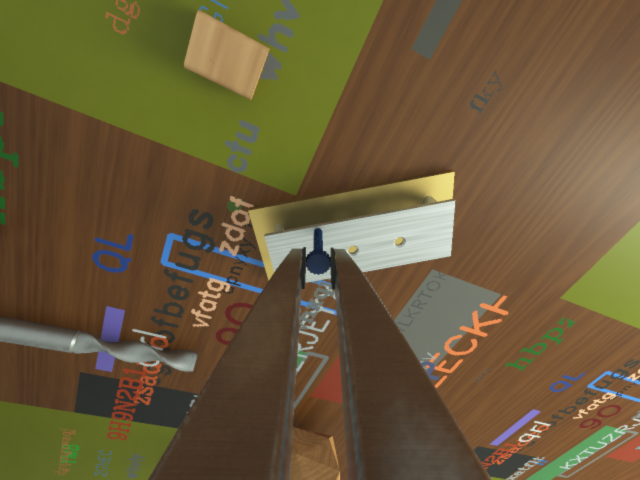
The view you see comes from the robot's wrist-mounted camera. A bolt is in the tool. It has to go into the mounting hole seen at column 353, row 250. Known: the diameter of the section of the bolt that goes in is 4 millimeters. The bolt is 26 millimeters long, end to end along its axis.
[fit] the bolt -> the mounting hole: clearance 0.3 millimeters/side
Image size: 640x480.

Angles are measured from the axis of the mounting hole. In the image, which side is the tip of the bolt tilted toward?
Right
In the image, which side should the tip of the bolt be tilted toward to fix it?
Left
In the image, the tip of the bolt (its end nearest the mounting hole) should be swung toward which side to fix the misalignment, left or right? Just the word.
left
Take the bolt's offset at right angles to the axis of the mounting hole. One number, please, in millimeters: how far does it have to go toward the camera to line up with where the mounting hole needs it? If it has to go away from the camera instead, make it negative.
-16.6 mm
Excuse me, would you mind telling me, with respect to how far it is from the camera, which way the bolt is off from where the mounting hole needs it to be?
Too near the camera
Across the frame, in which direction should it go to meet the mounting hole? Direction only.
right
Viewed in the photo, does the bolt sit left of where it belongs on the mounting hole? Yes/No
Yes
